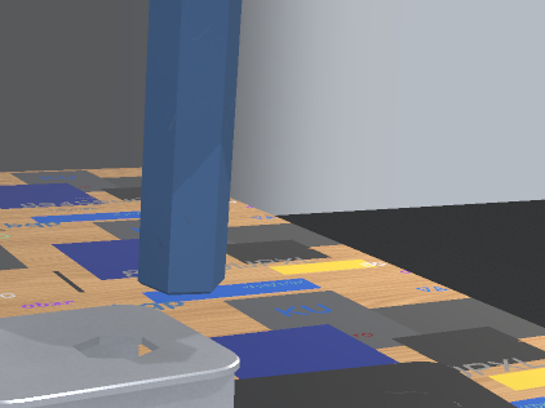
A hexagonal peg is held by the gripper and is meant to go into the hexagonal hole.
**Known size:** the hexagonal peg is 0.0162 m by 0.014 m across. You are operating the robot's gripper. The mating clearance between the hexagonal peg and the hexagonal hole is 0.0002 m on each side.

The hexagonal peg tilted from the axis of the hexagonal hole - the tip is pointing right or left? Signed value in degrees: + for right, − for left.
-2
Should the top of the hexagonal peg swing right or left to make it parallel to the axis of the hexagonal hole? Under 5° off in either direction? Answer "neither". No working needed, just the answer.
neither
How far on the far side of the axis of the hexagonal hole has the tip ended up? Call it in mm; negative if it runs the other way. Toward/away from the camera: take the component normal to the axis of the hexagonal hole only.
-9.6
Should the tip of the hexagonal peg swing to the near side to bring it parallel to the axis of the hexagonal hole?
yes
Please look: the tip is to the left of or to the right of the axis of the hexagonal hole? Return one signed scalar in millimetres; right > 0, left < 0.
+12.0
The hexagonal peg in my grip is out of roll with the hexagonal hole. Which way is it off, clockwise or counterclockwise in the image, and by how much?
Counterclockwise, by 17°.
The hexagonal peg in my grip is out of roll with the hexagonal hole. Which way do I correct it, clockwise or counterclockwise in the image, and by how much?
Clockwise, by 17°.
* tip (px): (181, 283)
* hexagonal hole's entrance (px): (116, 347)
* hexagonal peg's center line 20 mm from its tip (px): (187, 178)
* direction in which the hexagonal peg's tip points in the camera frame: [-0.10, 0.96, 0.27]
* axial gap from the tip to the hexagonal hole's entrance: 15.1 mm
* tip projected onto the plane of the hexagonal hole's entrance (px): (180, 361)
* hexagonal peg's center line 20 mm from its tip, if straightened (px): (183, 176)
